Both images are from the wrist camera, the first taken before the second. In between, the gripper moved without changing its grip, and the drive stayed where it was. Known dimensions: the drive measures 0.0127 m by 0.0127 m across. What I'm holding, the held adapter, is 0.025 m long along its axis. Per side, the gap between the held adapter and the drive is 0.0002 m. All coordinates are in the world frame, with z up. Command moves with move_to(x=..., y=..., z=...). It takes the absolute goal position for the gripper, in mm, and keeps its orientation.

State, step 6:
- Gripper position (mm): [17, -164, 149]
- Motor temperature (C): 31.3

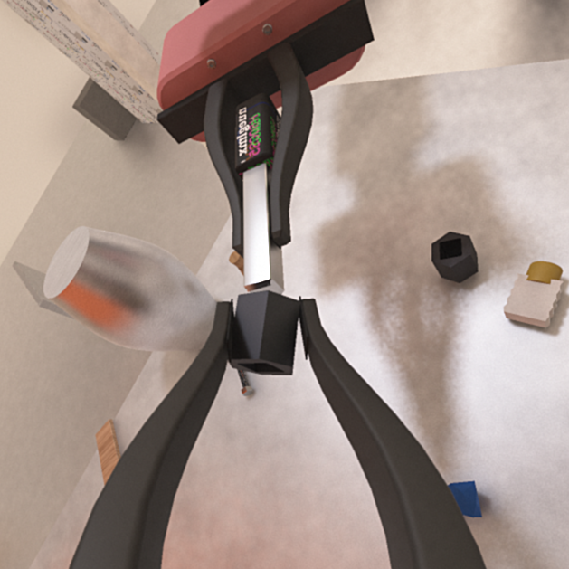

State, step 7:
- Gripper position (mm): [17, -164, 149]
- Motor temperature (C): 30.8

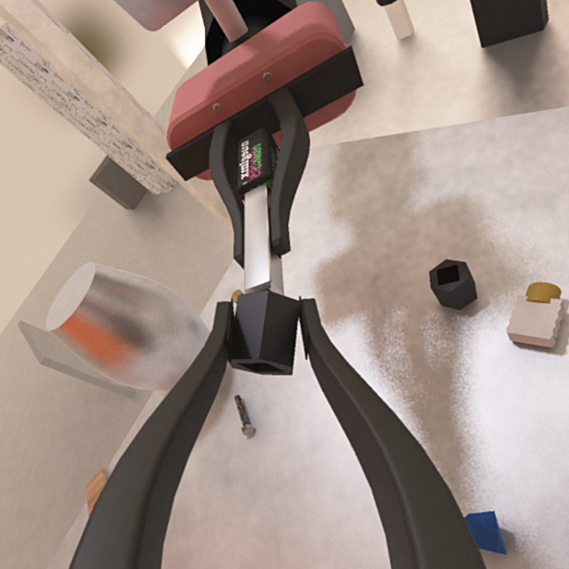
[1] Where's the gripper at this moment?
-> [17, -164, 149]
